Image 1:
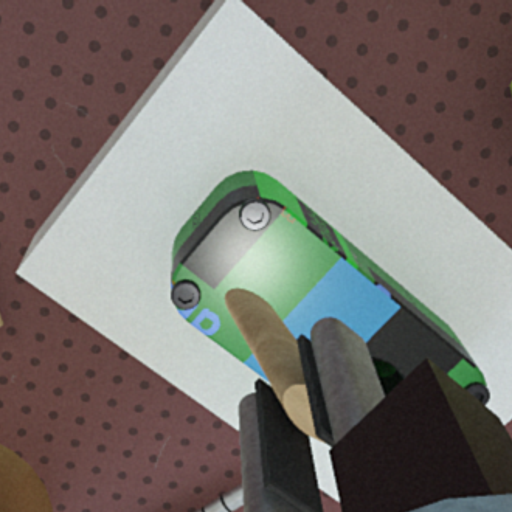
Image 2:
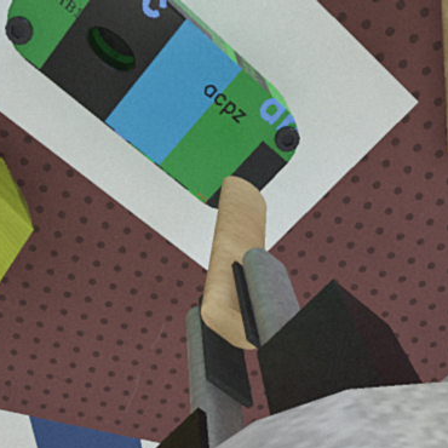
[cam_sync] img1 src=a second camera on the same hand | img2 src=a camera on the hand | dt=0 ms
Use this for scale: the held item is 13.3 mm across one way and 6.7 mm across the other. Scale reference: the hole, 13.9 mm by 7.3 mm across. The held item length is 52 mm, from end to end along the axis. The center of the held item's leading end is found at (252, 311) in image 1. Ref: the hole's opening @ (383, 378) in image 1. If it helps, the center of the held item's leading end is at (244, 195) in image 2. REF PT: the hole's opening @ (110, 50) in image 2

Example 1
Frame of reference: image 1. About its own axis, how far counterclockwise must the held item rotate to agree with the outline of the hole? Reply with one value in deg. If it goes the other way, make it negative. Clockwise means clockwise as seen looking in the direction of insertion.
0.0

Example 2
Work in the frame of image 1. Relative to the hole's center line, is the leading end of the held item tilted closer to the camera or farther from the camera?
farther

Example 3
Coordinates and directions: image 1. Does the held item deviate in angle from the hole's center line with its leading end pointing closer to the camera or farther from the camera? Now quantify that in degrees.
farther, 3.2°

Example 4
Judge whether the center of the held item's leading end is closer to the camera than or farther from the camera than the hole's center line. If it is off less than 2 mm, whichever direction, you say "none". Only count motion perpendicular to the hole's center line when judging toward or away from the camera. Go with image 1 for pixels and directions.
closer

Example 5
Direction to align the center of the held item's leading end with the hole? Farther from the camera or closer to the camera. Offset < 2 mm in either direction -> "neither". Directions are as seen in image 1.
farther

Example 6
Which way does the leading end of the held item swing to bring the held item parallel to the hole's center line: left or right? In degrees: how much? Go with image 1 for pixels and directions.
right, 8.2°

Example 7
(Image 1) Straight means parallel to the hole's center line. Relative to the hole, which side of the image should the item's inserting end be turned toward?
Right
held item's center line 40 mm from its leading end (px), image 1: (301, 385)
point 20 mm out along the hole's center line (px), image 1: (402, 419)
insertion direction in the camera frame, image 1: [-0.05, -0.44, 0.89]
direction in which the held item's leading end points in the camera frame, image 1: [-0.17, -0.35, 0.92]
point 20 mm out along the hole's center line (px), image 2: (102, 65)
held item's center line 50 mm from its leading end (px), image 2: (231, 320)
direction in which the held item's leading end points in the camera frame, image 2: [0.12, -0.57, 0.81]
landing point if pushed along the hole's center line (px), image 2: (237, 160)
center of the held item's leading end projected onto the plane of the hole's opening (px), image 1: (243, 266)

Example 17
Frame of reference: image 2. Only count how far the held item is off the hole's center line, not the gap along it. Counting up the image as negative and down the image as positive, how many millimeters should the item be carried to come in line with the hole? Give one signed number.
-29.1 mm

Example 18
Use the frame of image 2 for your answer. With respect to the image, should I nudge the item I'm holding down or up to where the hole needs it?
up
